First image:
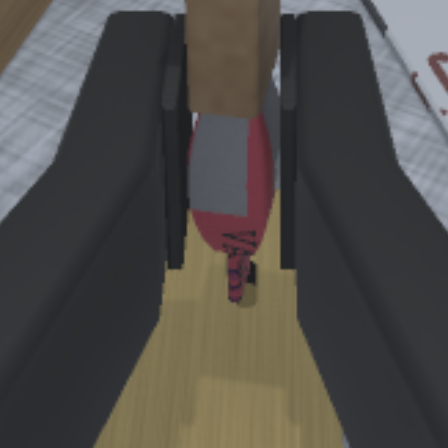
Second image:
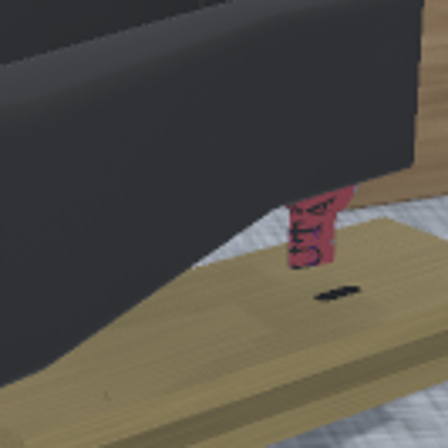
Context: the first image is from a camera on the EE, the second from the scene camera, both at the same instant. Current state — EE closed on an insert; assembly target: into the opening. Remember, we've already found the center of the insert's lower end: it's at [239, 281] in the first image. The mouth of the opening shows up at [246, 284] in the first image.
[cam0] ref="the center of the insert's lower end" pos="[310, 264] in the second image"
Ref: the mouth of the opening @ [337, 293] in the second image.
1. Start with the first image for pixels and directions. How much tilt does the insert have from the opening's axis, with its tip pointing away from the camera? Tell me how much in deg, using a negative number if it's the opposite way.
0
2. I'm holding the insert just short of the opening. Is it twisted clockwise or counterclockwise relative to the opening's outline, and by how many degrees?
Clockwise, 10 degrees.
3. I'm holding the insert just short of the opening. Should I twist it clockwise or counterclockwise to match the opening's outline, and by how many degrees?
Counterclockwise, 10 degrees.
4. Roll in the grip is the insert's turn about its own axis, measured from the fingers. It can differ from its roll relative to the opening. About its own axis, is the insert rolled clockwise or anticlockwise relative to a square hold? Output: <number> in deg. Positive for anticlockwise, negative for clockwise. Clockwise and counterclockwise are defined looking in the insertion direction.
-10
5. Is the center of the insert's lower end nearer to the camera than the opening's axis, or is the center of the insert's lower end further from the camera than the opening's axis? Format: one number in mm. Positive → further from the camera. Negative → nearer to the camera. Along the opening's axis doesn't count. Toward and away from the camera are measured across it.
-4.1
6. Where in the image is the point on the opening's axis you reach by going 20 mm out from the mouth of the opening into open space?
[244, 149]
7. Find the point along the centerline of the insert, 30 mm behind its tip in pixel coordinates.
[235, 66]
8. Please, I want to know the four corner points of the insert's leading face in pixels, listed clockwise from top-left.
[238, 260], [251, 262], [240, 304], [226, 302]
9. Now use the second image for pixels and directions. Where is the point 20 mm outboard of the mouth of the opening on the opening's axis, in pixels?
[345, 135]
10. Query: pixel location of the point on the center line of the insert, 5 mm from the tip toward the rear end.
[312, 224]
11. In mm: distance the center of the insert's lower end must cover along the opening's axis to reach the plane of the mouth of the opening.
4.5 mm
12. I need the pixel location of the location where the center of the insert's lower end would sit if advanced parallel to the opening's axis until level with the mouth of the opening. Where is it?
[309, 299]
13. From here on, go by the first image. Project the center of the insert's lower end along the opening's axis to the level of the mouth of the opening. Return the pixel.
[239, 311]
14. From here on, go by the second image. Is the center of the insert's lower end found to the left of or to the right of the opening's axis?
Left
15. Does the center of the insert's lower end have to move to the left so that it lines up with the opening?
No
